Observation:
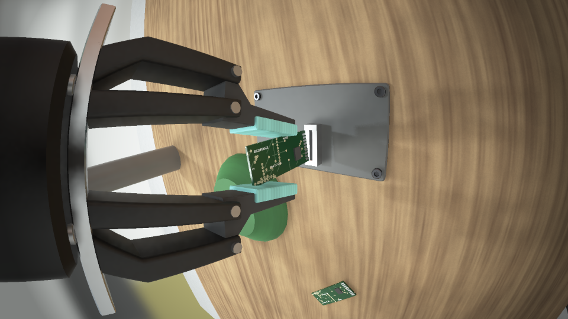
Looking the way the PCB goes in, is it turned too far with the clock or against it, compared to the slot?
Against it
